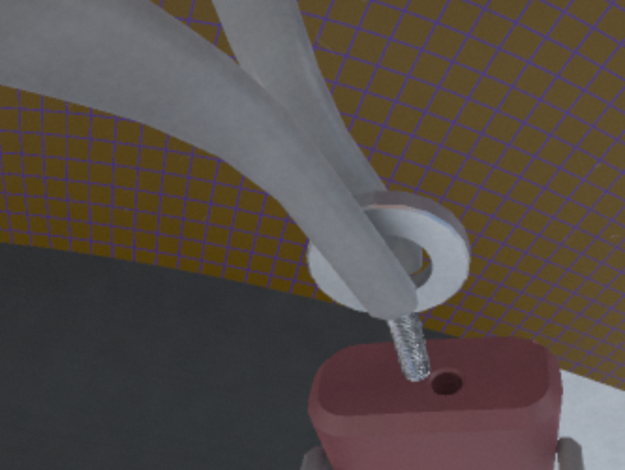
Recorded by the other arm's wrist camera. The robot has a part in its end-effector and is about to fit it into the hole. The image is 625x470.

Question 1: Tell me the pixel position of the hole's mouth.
(446, 381)

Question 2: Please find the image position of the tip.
(416, 369)

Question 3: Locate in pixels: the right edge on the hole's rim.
(462, 378)

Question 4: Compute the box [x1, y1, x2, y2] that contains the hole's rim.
[430, 369, 462, 393]

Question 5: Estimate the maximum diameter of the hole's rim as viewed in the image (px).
32

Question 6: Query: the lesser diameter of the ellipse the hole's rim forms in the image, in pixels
23

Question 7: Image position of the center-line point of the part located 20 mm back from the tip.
(392, 273)

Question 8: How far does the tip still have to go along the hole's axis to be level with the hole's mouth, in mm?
2 mm

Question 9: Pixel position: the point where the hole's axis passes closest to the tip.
(444, 369)

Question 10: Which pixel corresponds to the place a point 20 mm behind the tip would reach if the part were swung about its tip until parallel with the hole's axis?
(395, 251)

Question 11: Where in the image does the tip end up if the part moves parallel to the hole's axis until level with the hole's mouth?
(418, 381)

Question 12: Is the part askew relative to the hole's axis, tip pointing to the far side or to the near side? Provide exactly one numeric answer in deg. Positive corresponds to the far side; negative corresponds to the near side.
11

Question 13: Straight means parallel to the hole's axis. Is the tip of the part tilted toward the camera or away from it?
away

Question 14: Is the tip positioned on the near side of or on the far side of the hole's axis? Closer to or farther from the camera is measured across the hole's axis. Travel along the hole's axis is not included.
far side

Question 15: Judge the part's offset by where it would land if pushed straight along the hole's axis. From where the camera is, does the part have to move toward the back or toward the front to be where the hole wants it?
front
